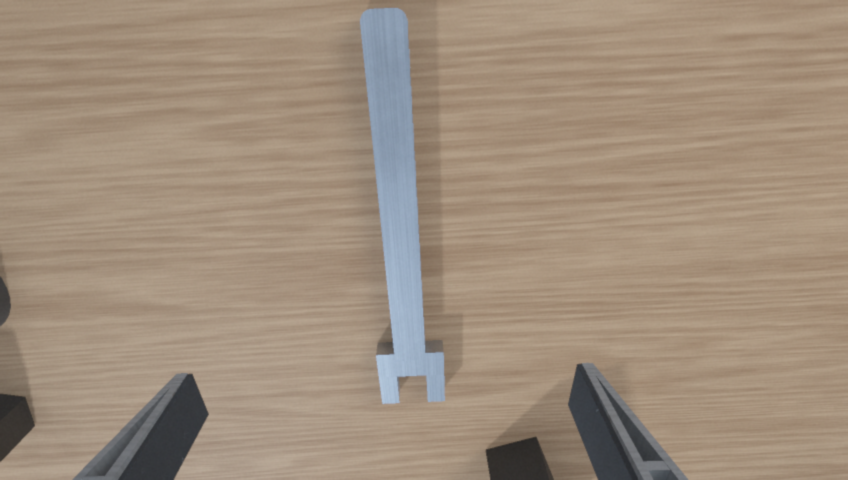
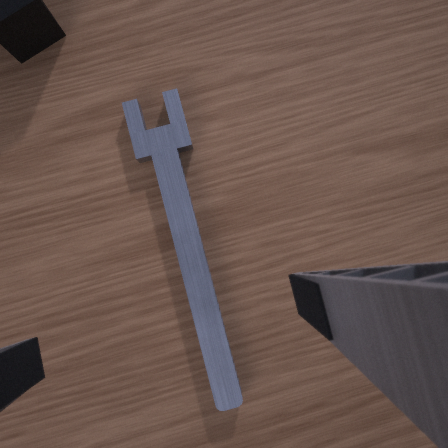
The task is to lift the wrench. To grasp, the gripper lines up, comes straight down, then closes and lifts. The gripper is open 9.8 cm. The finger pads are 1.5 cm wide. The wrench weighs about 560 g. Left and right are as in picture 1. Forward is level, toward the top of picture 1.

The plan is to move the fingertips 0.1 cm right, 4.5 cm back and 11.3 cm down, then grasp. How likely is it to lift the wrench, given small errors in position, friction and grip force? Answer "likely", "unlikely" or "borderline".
unlikely

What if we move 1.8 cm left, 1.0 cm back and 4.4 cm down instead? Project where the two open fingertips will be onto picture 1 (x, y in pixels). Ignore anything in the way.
(214, 317) and (477, 311)

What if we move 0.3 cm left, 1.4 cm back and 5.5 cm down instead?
(267, 306) and (511, 300)

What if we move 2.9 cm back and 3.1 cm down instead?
(263, 382) and (529, 375)

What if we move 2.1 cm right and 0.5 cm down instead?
(288, 377) and (641, 368)

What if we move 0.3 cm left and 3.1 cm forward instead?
(150, 297) and (581, 287)

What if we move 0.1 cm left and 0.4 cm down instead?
(205, 382) and (564, 373)
